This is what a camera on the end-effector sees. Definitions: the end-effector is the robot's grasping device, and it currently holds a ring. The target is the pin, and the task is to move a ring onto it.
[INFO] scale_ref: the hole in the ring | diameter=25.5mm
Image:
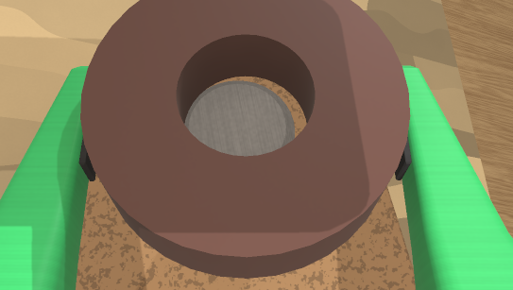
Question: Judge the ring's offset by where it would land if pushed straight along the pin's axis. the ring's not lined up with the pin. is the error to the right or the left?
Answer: to the right

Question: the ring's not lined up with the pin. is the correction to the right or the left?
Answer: to the left

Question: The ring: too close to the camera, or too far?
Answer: Too close

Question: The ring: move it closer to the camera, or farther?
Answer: Farther
